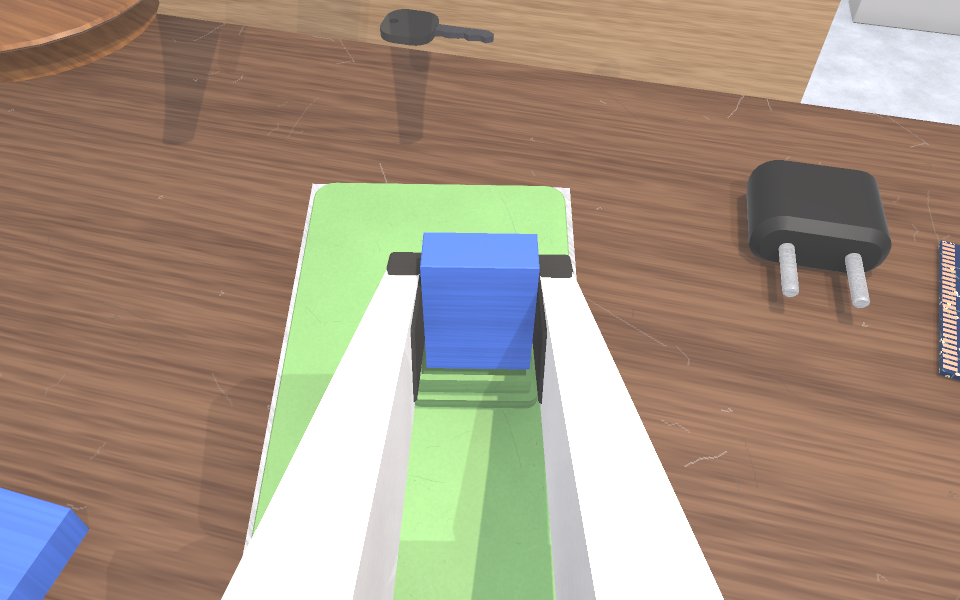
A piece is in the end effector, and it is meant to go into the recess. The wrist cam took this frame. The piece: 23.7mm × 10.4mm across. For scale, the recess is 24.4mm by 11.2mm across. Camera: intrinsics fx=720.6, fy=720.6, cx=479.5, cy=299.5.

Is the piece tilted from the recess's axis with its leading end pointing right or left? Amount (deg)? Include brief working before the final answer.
Leading end at (478, 351)
30 mm back along its center line: (479, 258)
If it were straight, that would be at (479, 278)
The difference has a component of 0.1 px right
At about 4.92 px/mm, that's 0.1 / 4.92 = 0.0 mm
Its rear end leans asin(0.0 / 30) = 0° that way
Final answer: 0°

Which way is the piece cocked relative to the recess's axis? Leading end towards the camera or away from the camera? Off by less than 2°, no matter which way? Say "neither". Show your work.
If it were straight, the piece would be seen about 29° from end-on
It's seen about 40° from end-on
Its rear end leans 40 - 29 = 11° away from the camera, so its leading end points towards the camera
Final answer: towards

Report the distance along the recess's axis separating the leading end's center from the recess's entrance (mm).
1.0

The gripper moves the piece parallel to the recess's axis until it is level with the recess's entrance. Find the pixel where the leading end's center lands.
(478, 354)

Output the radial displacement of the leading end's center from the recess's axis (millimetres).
1.0
